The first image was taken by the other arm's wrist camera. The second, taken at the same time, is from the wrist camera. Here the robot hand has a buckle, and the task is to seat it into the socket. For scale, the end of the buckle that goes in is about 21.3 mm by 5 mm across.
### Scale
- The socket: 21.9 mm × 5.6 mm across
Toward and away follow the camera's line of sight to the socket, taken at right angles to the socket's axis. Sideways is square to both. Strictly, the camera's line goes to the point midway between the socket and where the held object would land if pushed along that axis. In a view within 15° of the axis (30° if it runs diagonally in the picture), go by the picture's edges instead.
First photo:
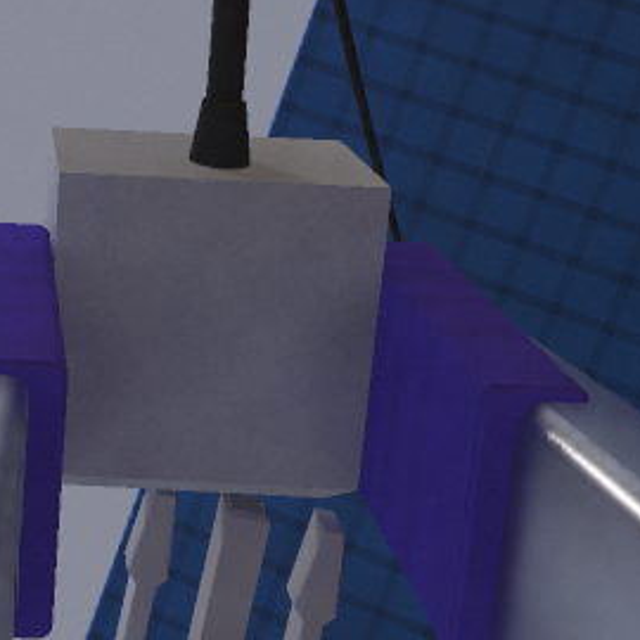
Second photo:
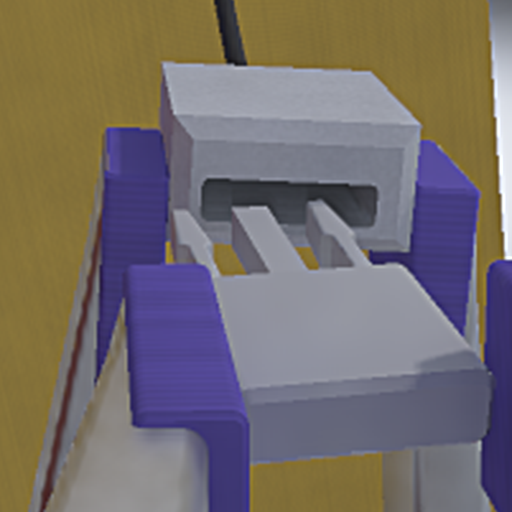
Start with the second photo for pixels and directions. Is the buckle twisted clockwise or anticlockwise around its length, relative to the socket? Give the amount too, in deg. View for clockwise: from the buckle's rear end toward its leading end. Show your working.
Across its leading end, its midline runs from [170, 229] to [323, 218]
Matched to the socket, that would run from [171, 225] to [322, 223]
So it's rolled about 3° anticlockwise
Final answer: anticlockwise, 3 degrees
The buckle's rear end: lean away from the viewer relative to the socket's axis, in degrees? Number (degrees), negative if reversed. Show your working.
If it were straight, the buckle would be seen about 20° from end-on
It's seen about 29° from end-on
Its rear end leans 29 - 20 = 9° away from the viewer, so its leading end points toward the viewer
Final answer: +9
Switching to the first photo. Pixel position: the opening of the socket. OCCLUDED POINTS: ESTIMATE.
[193, 469]
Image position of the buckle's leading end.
[246, 502]
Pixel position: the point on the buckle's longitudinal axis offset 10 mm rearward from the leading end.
[225, 594]
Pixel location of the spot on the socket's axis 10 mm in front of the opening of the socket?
[185, 556]
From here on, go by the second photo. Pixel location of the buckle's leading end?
[247, 224]
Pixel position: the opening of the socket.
[289, 203]
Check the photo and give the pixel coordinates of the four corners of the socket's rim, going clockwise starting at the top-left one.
[202, 177], [379, 185], [375, 228], [199, 220]
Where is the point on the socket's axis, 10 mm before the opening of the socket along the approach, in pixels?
[301, 230]
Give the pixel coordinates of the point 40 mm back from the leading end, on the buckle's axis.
[356, 405]
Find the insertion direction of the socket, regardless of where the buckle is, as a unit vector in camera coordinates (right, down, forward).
[0.01, -0.20, 0.98]
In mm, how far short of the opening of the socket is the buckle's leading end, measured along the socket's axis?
2.1 mm
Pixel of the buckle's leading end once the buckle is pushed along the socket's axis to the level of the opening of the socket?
[245, 218]
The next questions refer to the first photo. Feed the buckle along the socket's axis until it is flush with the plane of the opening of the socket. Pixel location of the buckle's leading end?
[248, 483]
